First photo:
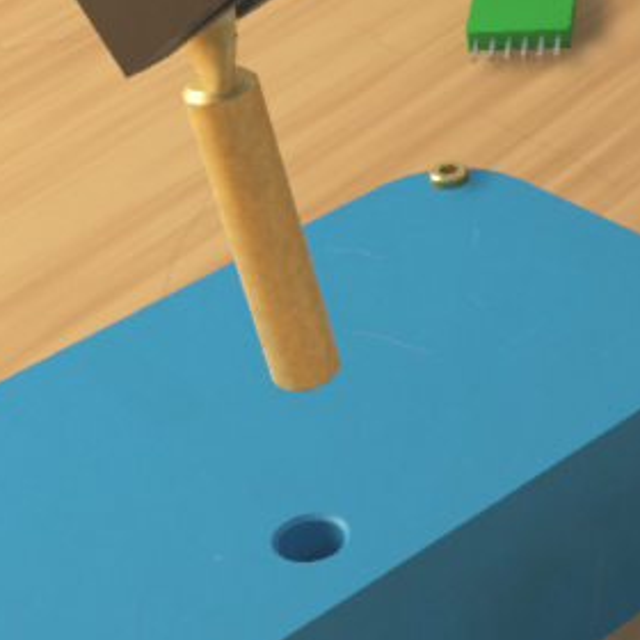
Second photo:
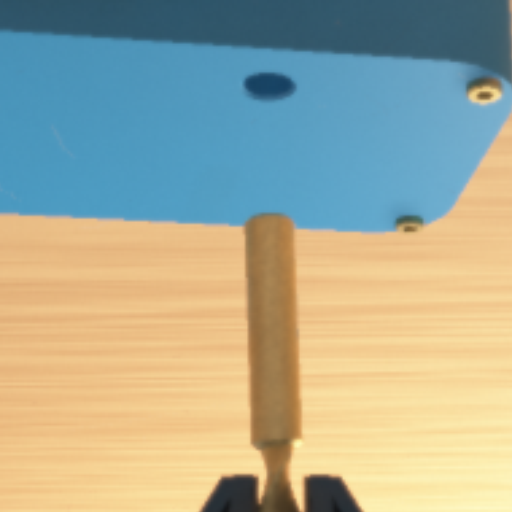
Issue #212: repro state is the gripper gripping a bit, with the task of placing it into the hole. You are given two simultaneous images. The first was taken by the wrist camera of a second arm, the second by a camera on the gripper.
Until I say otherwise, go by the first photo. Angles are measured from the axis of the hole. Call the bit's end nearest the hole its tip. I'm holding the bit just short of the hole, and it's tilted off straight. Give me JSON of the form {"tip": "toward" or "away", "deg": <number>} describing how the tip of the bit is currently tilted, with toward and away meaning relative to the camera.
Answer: {"tip": "toward", "deg": 3}

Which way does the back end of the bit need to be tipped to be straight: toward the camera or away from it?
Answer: The back end needs to be tipped toward the camera.

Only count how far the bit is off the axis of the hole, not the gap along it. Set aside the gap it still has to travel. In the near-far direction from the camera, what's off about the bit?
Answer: It's too near the camera.

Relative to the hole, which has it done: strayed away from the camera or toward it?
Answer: toward

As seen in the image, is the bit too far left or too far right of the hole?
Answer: Too far right

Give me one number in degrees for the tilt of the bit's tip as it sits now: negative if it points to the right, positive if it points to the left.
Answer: -5°
